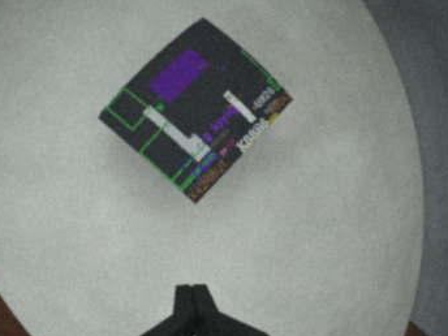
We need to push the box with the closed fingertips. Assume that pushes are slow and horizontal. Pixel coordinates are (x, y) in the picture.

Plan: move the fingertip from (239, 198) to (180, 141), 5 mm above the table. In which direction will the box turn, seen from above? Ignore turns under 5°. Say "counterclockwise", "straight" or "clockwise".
clockwise
